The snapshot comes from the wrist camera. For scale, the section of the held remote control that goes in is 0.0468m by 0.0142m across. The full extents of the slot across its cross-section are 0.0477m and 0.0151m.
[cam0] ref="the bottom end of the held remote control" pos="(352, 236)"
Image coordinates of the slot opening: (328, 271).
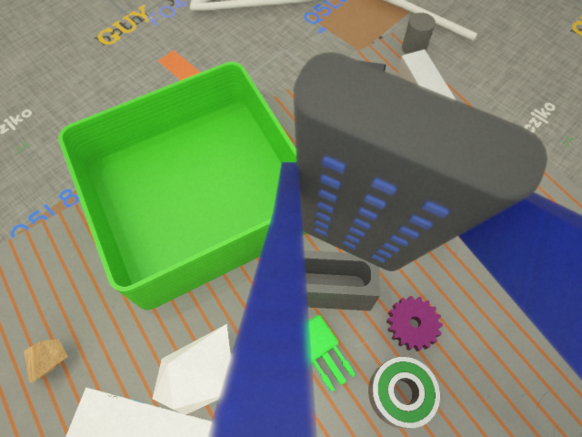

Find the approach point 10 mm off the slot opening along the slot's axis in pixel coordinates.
(329, 266)
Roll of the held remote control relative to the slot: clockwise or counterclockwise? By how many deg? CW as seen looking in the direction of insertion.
22 degrees clockwise
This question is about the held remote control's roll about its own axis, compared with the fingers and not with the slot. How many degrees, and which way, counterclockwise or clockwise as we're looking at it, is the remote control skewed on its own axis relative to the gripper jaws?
25 degrees clockwise
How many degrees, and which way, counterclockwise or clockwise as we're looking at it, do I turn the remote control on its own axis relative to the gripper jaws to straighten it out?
25 degrees counterclockwise
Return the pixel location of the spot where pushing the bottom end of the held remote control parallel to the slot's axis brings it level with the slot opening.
(338, 283)
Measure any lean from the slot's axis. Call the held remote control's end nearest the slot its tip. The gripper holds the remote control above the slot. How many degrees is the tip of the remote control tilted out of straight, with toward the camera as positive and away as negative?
-12°
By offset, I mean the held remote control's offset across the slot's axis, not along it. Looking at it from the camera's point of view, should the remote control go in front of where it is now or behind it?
behind
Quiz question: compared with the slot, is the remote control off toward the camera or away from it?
Toward it
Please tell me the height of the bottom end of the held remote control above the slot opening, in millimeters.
67.7
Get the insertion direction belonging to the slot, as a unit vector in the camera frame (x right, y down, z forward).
[0.02, 0.43, 0.90]
